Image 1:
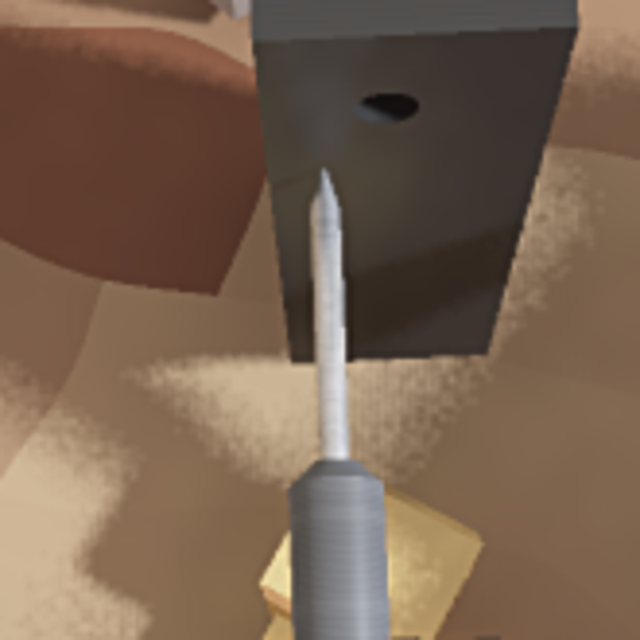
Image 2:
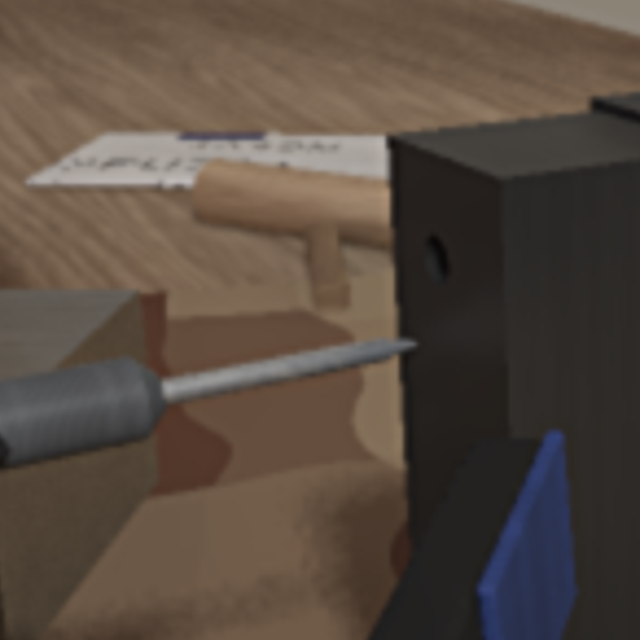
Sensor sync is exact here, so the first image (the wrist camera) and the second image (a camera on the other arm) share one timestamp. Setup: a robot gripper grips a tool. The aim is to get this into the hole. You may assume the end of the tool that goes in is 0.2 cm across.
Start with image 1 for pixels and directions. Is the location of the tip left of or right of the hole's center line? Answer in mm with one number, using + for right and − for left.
-4.4

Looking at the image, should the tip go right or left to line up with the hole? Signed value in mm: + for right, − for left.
4.4

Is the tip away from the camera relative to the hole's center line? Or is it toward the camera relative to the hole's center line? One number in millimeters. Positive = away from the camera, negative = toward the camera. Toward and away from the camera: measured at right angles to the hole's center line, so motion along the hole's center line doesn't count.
8.0

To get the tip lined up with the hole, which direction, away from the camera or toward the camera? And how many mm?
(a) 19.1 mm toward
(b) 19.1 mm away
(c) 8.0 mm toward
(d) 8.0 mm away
c

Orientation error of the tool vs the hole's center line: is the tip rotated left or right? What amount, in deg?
1° right
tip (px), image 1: [323, 170]
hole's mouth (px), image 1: [386, 108]
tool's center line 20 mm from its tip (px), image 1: [334, 453]
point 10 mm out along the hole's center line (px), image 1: [396, 258]
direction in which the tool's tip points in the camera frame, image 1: [-0.04, -0.99, 0.15]
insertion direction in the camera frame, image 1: [-0.06, -0.99, 0.15]
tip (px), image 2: [416, 343]
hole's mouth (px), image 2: [436, 260]
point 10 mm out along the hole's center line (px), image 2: [315, 280]
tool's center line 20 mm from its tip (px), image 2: [168, 392]
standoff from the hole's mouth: 0.2 mm
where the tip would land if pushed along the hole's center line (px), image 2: [417, 342]
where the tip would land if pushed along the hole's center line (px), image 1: [323, 168]

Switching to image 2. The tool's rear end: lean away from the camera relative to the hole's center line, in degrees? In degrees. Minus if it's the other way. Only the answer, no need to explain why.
1
